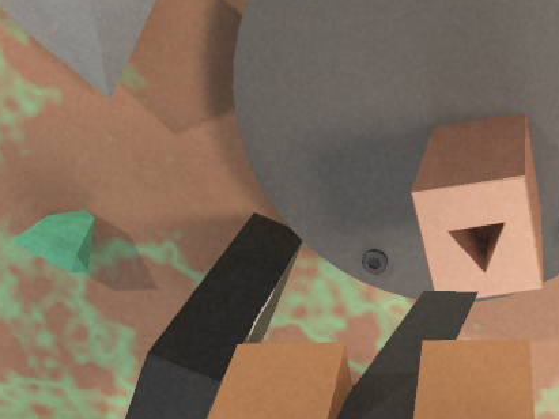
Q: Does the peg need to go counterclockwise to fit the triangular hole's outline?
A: Yes
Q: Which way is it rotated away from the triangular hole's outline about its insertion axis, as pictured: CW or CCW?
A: CW
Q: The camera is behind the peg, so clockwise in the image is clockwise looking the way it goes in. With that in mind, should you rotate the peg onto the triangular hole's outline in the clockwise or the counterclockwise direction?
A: Rotate it in the counterclockwise direction.
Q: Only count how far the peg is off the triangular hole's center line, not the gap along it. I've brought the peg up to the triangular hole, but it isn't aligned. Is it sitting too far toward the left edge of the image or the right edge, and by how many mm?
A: The left edge, 3 mm
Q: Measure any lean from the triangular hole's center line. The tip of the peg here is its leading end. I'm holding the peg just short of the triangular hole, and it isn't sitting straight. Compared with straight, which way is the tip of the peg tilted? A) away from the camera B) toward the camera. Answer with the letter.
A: A
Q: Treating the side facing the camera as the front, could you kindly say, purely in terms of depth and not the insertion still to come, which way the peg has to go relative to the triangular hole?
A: Toward the front
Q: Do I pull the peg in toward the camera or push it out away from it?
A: Pull it in toward the camera, 2 mm.
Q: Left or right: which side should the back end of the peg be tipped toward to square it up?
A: Right
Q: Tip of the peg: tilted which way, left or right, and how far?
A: 5° to the right
